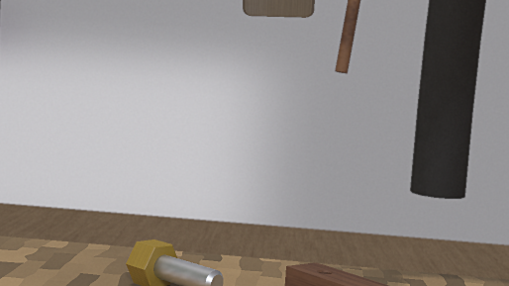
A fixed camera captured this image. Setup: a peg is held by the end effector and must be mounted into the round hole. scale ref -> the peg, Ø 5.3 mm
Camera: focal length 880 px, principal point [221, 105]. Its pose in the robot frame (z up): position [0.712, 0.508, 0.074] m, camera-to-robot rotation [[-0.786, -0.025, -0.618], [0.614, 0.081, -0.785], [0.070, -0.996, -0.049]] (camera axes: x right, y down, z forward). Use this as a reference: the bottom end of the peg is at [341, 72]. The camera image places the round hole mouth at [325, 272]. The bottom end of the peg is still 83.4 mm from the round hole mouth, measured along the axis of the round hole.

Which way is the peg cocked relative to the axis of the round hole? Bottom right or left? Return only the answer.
Left
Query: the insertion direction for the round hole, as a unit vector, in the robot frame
[0.00, 0.00, -1.00]
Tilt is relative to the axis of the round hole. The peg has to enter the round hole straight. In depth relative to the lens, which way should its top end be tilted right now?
Toward the lens
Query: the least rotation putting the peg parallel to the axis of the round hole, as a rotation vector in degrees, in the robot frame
[0, 9, 0]
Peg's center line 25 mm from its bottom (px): [351, 13]
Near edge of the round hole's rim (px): [324, 273]
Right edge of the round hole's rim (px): [331, 272]
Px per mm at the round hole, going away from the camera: 0.5
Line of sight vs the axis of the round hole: 77 deg
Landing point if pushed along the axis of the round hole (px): [325, 271]
